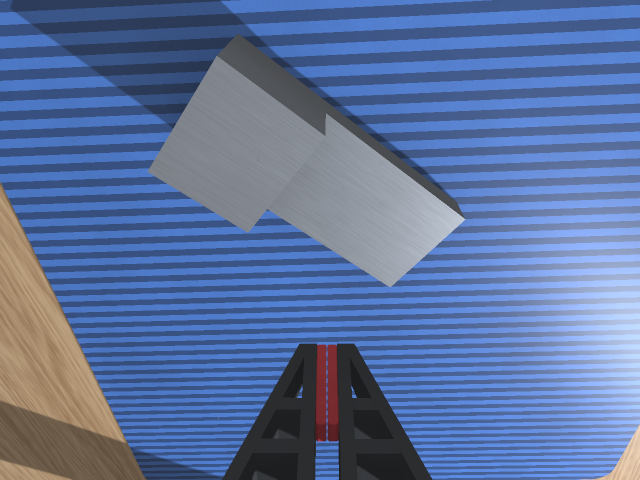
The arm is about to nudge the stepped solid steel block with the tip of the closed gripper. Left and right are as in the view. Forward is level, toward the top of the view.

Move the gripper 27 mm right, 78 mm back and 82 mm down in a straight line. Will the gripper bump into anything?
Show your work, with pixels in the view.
Path of the gripper's tip: (326, 353) to (377, 337)
Height above the table: 116 mm to 34 mm
Nothing is in the way.
Answer: No
